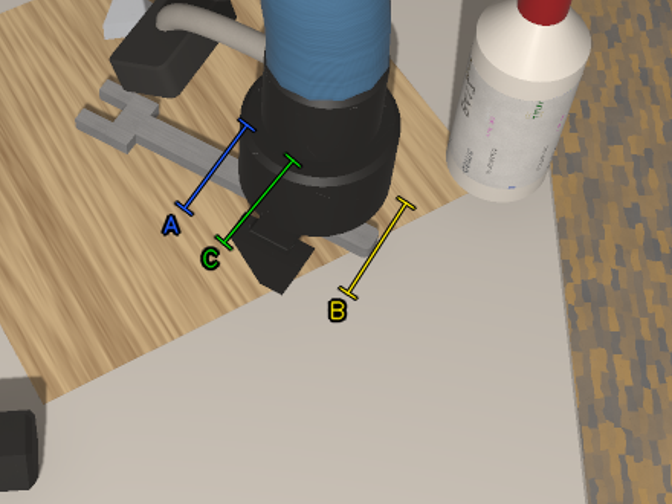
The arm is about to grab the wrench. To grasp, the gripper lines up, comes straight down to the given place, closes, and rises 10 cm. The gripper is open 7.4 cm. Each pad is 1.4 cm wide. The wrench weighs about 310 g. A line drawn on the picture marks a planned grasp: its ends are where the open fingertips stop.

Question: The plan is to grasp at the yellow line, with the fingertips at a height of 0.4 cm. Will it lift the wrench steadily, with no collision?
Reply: No
